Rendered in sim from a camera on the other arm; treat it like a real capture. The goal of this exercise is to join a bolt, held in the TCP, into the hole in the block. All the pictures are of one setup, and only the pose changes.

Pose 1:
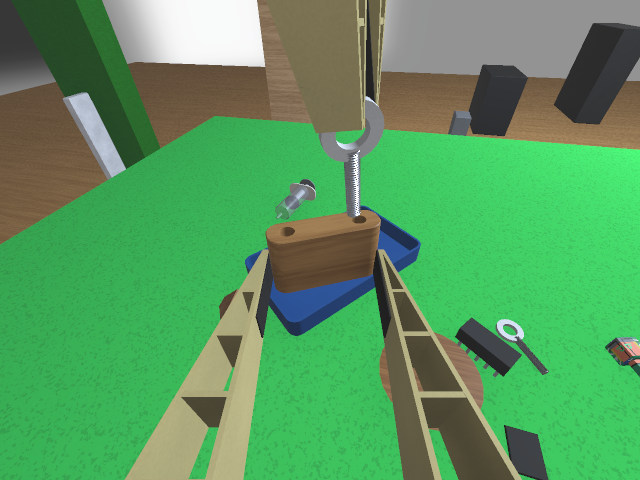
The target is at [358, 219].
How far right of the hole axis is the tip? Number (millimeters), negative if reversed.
-2
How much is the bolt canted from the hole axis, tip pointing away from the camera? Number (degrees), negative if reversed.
14
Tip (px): [353, 212]

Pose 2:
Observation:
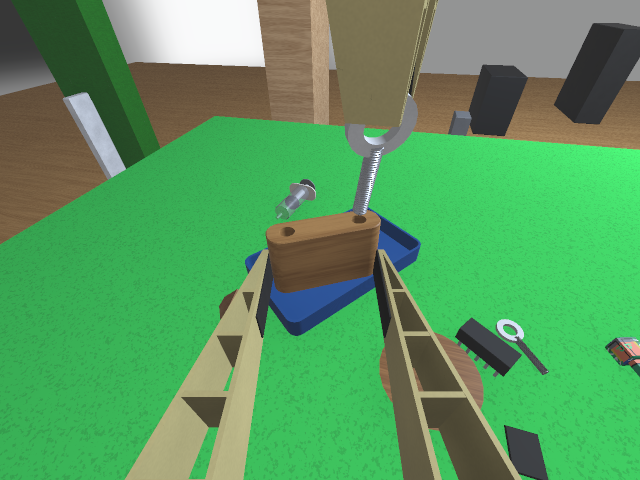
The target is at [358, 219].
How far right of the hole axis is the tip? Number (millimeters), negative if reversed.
0
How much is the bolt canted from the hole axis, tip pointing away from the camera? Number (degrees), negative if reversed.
17
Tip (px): [359, 210]

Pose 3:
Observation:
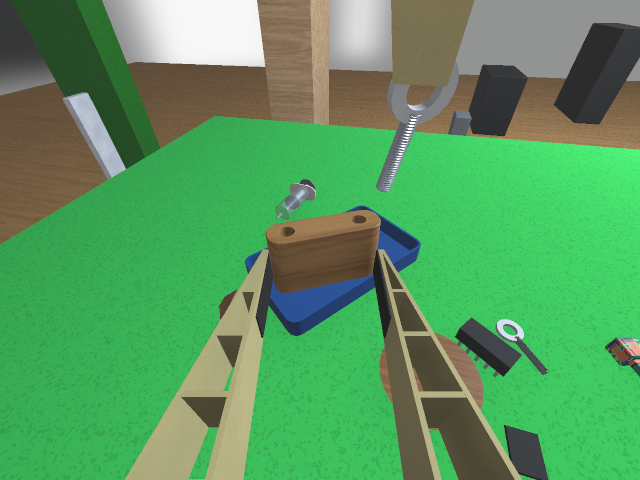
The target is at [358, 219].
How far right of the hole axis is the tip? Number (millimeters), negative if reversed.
9
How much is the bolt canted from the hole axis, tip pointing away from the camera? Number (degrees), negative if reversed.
9
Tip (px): [382, 187]

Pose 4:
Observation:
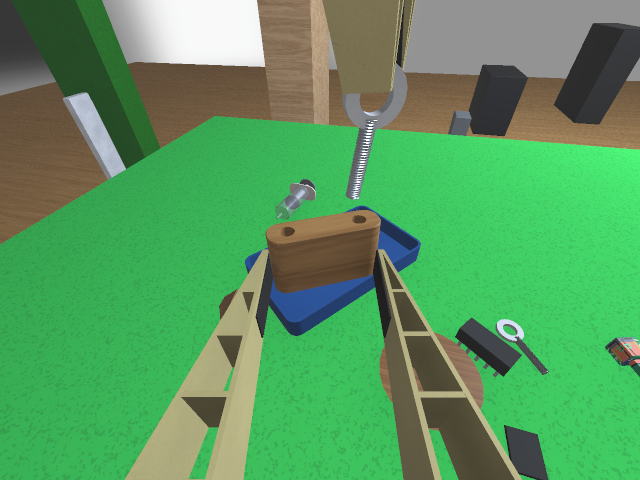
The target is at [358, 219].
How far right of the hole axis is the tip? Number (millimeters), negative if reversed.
-3
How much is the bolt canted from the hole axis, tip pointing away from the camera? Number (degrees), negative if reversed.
1
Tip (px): [352, 196]

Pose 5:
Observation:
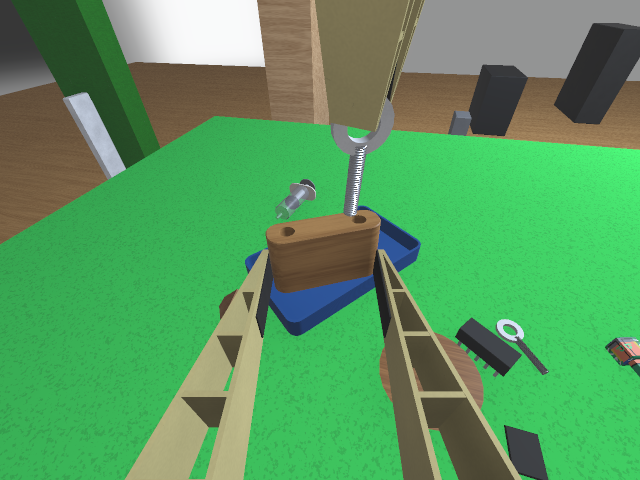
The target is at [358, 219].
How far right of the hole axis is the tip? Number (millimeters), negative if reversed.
-4
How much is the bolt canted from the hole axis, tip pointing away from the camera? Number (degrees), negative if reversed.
7
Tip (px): [349, 212]

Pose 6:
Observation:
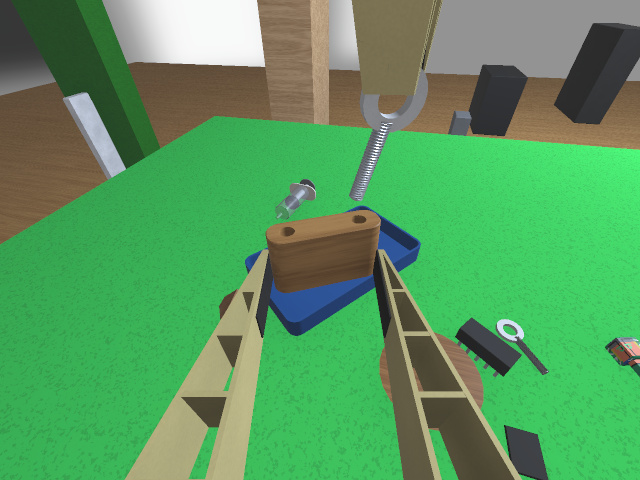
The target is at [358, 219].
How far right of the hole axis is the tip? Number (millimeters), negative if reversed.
-2
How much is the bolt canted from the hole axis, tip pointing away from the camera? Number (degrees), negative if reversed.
3
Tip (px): [355, 197]

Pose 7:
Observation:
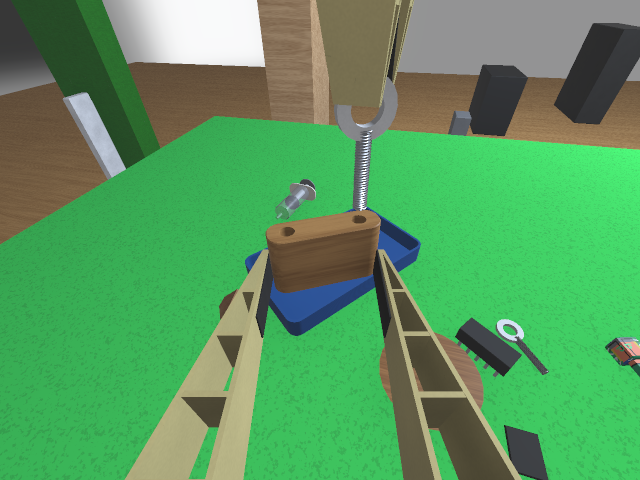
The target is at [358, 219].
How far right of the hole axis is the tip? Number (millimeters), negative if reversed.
0
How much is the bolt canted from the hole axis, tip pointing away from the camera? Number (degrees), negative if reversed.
0
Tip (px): [359, 207]

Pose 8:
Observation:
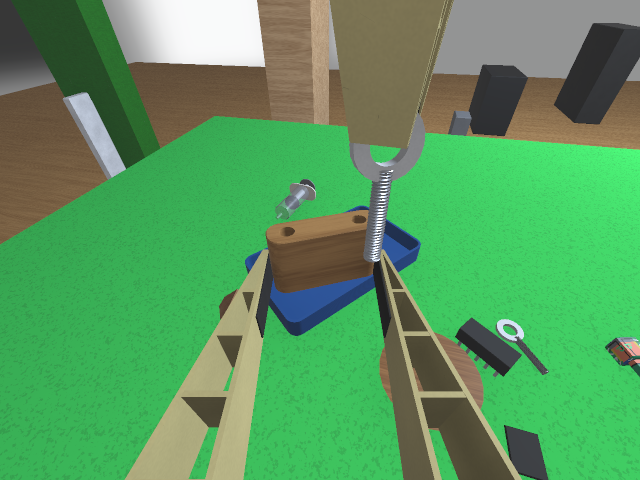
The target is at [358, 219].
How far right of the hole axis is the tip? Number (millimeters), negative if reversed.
6
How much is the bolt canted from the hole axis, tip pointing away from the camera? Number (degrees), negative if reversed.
-7
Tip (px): [371, 257]
